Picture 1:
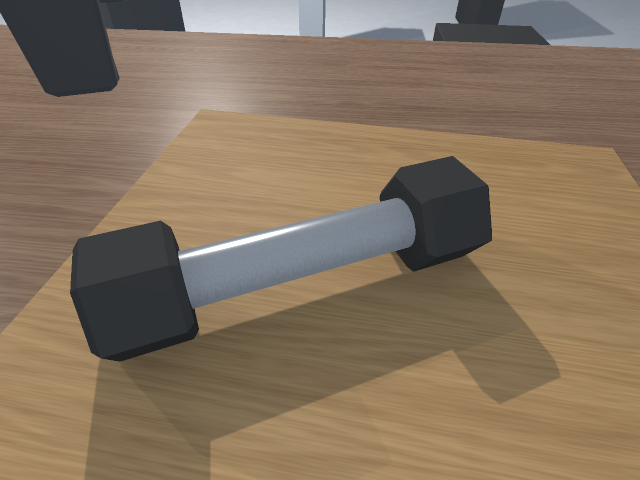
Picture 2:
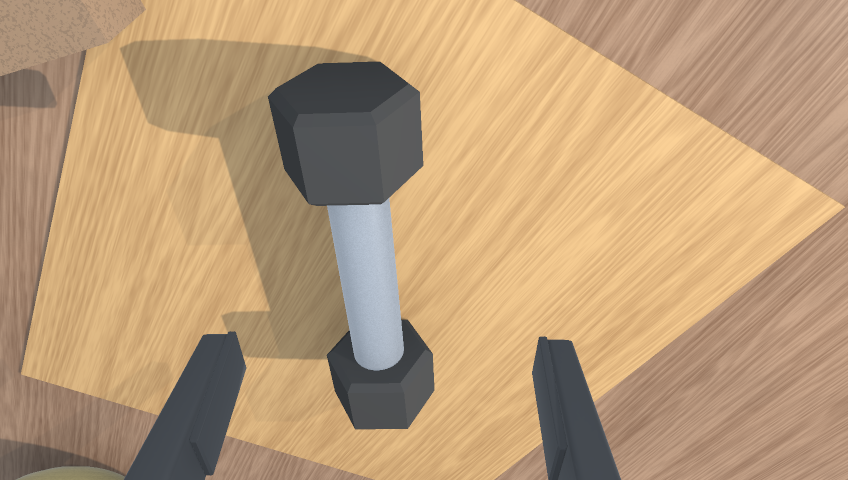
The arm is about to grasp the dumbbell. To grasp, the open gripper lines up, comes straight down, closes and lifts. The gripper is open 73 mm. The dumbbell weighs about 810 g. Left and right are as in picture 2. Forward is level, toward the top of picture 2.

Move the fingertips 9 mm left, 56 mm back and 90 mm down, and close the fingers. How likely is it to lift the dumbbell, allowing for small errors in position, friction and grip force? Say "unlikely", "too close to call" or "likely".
likely

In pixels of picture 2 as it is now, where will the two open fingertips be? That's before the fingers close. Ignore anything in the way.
(301, 271) and (472, 273)

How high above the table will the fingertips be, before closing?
20 mm
